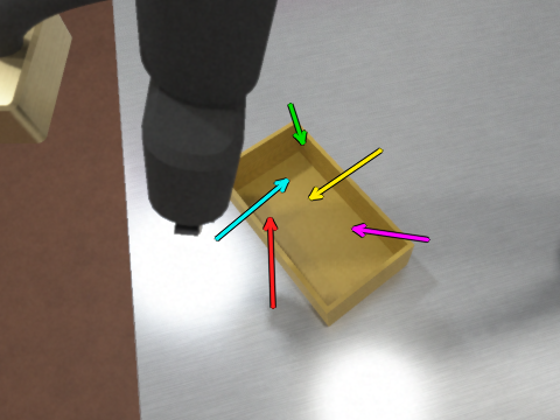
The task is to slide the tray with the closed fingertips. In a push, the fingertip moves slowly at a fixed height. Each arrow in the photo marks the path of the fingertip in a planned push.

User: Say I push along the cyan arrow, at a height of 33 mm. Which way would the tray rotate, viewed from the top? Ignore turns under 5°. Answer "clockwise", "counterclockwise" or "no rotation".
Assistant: clockwise
